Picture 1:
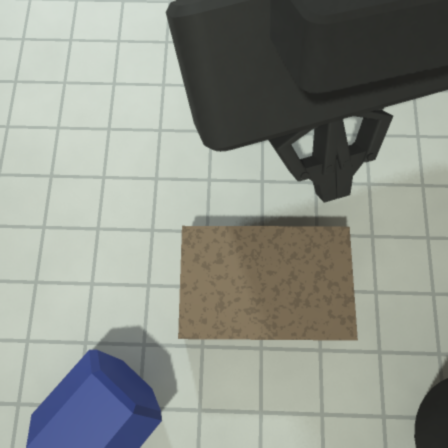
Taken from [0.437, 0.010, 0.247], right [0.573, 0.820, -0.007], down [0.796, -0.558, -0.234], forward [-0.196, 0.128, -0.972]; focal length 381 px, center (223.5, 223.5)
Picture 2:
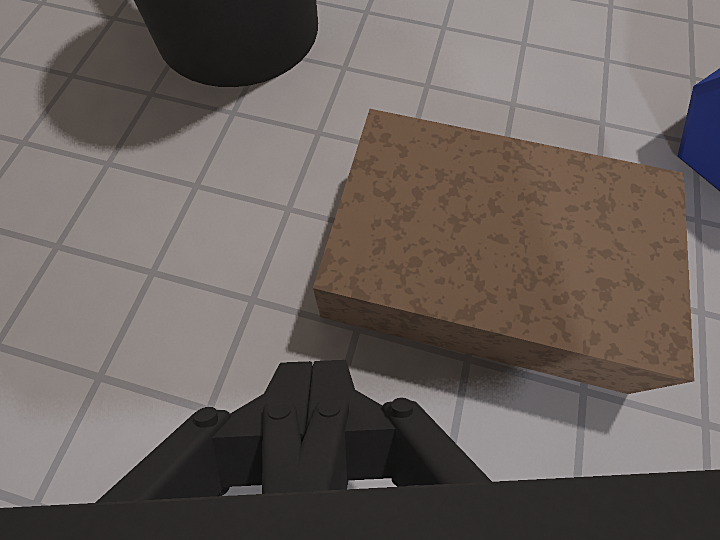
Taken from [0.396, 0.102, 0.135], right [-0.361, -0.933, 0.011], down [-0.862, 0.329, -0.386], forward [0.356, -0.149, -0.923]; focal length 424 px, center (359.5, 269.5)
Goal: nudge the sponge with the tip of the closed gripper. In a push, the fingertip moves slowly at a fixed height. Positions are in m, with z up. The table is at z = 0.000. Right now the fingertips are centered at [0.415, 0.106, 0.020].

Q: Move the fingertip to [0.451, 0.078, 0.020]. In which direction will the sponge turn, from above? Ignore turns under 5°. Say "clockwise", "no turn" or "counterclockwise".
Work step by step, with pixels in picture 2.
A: The push goes from [314, 382] to [364, 233].
In picture 2, it goes mostly up.
The center of mass is at [495, 247]. Projected to the push's height, it's at [501, 239].
The push's line passes left of the center of mass.
Pushing up, left of the center of mass, turns it clockwise.
Answer: clockwise

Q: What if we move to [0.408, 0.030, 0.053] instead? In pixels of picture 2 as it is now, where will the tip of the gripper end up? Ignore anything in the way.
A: [649, 260]

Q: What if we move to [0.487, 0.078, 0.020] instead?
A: [324, 144]

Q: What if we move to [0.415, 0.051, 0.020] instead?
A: [497, 311]

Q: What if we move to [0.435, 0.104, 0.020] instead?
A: [299, 308]

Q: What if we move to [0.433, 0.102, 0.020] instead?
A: [306, 316]
